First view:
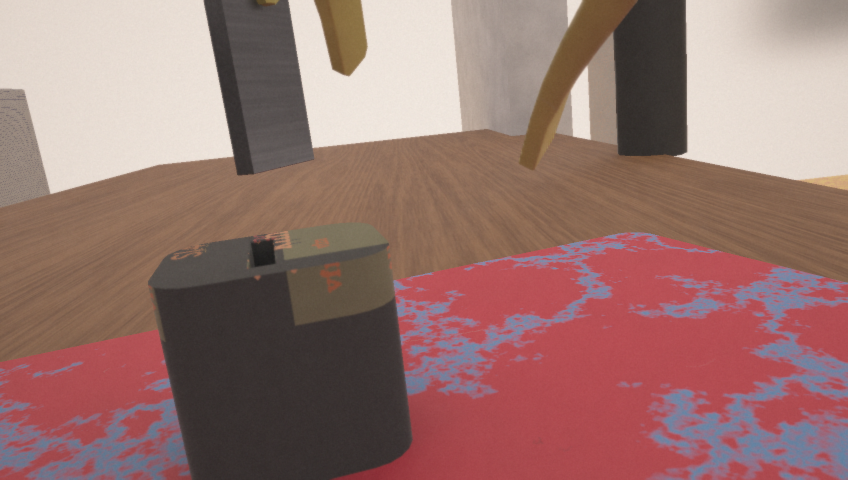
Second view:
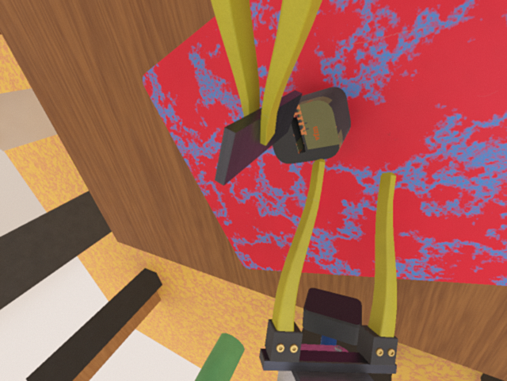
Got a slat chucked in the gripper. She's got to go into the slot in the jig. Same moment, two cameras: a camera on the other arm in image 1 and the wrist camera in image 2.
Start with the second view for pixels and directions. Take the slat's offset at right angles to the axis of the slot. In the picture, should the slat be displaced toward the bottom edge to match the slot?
Yes

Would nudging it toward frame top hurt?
Yes

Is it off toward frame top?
Yes

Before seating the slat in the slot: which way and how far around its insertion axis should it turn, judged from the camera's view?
counterclockwise 37.5°
